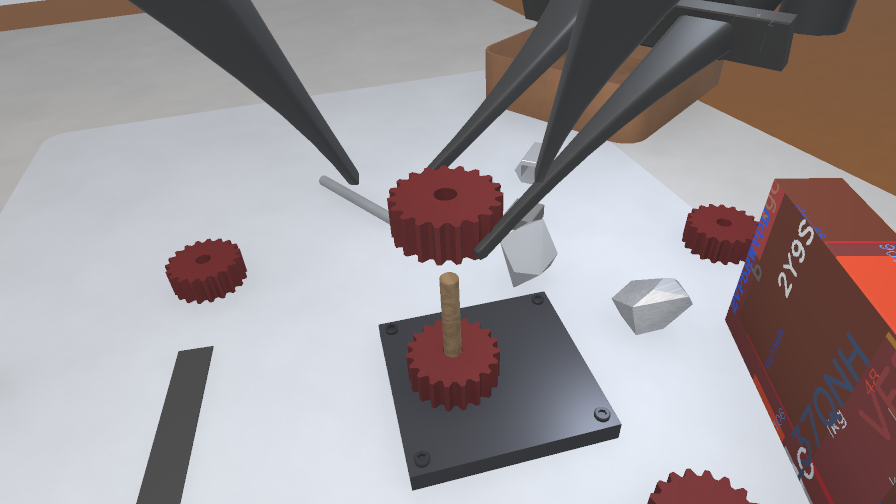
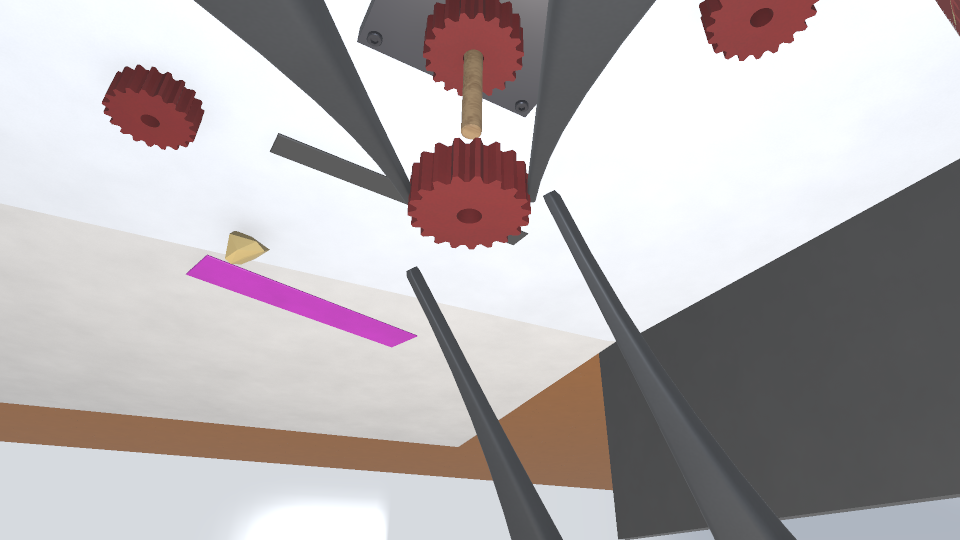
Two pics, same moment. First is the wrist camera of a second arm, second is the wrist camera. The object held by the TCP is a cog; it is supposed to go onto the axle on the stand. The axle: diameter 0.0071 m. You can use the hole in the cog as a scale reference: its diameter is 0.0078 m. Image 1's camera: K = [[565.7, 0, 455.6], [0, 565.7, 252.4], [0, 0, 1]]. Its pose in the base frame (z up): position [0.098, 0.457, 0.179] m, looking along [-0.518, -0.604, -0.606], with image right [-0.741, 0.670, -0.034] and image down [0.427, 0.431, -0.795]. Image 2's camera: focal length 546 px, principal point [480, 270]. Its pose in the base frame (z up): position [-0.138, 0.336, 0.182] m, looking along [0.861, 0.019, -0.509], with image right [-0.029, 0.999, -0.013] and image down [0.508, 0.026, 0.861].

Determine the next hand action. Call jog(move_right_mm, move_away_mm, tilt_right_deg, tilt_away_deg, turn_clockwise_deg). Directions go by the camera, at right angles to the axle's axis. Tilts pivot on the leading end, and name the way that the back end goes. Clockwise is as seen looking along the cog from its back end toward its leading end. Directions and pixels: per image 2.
jog(0.0, 0.3, -1, 0, 0)
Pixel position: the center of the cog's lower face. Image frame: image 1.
[447, 230]
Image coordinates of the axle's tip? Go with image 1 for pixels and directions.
[448, 277]
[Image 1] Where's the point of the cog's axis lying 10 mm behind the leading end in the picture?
[445, 205]
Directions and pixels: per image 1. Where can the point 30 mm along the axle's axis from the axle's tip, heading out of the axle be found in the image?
[445, 207]
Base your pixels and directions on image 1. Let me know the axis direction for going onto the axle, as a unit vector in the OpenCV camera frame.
[0.03, 0.79, 0.61]
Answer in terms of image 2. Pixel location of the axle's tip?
[471, 133]
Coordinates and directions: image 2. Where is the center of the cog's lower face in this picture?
[469, 179]
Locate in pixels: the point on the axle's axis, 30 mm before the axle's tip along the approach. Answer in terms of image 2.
[469, 203]
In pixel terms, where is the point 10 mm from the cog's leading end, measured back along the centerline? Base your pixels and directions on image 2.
[469, 204]
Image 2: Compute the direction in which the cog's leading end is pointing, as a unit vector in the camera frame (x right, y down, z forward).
[0.00, -0.86, 0.51]
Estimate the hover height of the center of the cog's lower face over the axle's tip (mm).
20.5
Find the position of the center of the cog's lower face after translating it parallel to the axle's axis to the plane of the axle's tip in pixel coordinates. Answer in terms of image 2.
[471, 132]
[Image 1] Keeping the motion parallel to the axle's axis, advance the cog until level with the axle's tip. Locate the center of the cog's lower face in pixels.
[449, 276]
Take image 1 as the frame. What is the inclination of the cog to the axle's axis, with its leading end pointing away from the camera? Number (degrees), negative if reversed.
0.6
